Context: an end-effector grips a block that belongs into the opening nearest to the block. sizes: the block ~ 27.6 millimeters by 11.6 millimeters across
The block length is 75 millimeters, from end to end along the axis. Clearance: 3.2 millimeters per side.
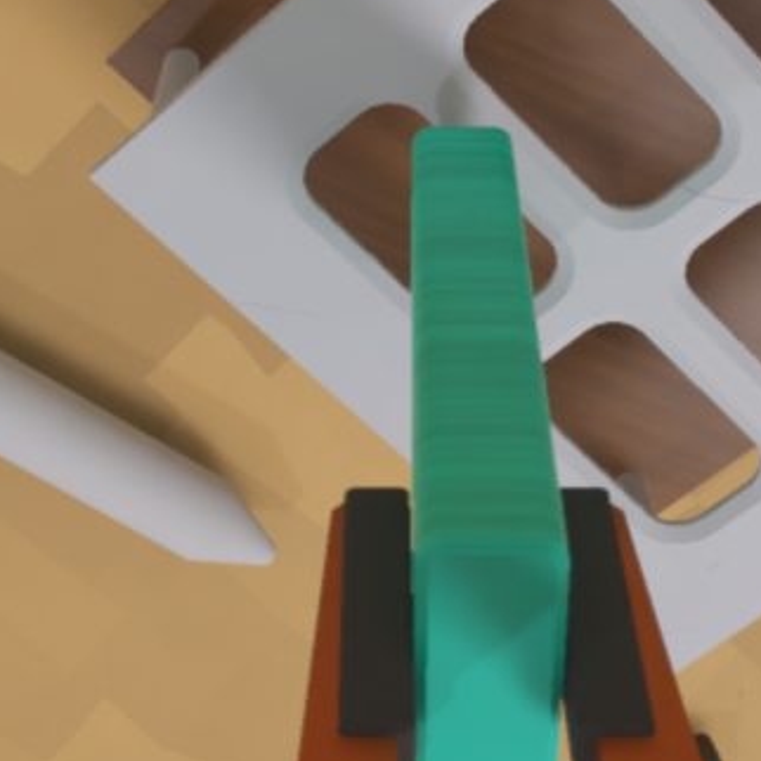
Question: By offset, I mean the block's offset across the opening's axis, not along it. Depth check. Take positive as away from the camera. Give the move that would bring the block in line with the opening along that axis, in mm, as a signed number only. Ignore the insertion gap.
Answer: +3.1
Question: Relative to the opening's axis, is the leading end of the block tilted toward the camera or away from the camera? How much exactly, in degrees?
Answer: Away, 1°
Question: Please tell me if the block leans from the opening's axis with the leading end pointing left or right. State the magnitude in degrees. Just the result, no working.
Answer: Right, 1°
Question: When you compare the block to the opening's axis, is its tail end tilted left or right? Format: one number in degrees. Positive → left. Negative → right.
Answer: 1
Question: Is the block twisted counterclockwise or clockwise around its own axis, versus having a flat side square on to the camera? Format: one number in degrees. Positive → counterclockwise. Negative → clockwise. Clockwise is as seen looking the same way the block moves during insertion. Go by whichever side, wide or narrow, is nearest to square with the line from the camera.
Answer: -4
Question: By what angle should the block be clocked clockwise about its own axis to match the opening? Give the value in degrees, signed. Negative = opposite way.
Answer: -43
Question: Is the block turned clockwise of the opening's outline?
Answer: Yes.
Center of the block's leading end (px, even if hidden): (460, 227)
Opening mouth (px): (432, 226)
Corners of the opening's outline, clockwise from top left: (283, 181), (393, 90), (577, 271), (468, 353)
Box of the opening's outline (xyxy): [283, 90, 577, 353]
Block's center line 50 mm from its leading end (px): (476, 490)
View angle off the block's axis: 29°
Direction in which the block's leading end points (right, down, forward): [0.02, -0.39, 0.92]
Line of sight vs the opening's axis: 30°
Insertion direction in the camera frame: [0.00, -0.41, 0.91]
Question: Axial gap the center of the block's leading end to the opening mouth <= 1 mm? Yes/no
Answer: No
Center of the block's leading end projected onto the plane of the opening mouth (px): (457, 203)
